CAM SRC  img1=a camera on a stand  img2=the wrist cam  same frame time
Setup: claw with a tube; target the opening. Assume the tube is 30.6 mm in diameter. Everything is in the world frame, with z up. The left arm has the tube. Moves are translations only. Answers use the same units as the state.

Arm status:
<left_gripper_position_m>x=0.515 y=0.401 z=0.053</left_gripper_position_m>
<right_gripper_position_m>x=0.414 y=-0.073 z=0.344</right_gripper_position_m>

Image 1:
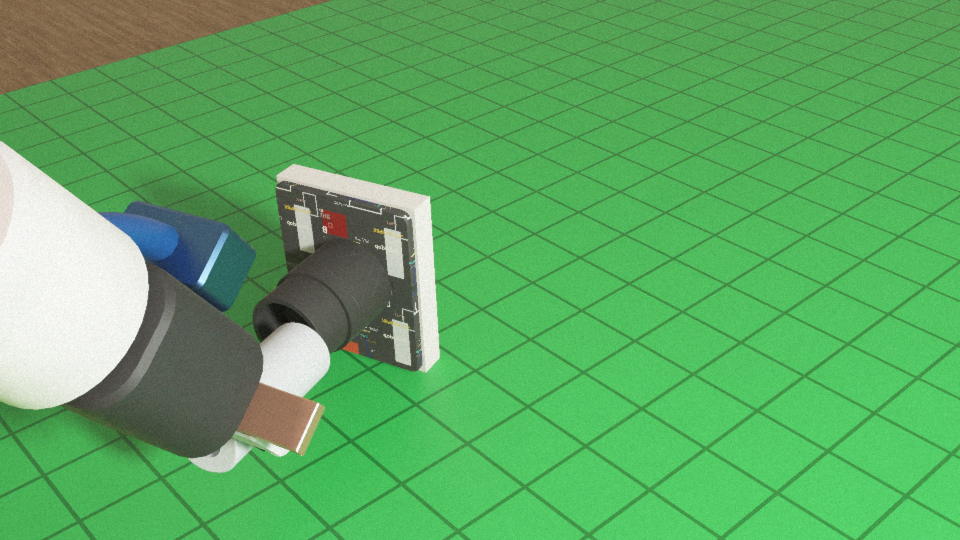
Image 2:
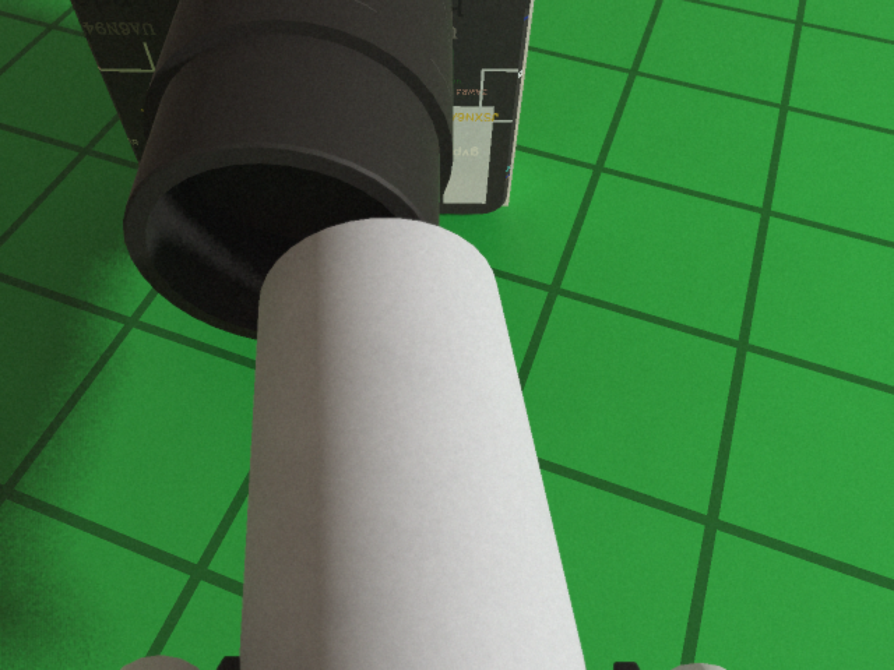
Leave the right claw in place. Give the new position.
x=0.414 y=-0.073 z=0.344
